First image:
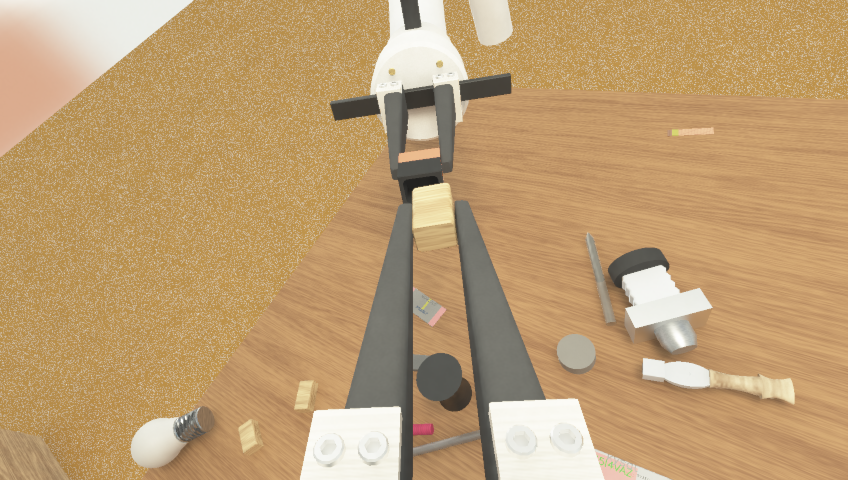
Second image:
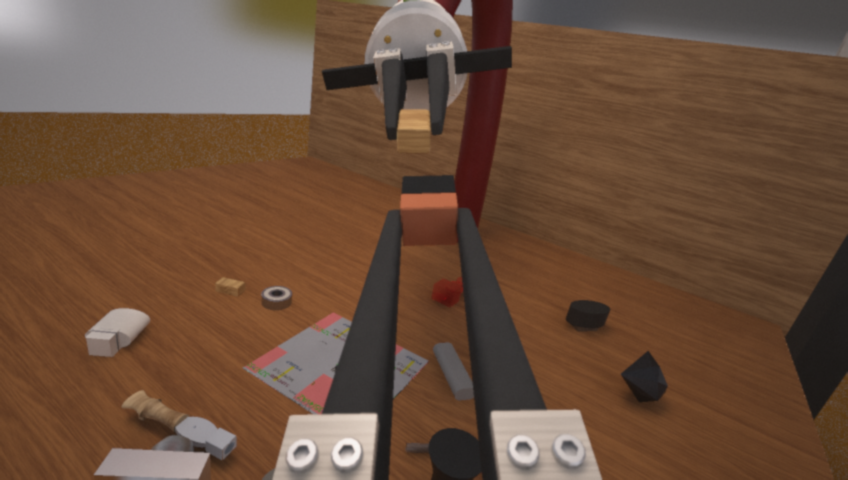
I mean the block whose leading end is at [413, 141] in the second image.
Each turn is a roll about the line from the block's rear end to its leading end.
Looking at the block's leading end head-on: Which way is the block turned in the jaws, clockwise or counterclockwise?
clockwise
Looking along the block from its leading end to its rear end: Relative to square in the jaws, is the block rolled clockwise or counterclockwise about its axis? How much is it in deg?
clockwise, 8°
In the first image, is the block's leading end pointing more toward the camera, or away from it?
away
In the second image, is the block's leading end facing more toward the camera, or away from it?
toward
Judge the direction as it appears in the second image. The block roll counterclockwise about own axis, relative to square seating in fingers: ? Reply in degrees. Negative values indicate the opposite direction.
-8
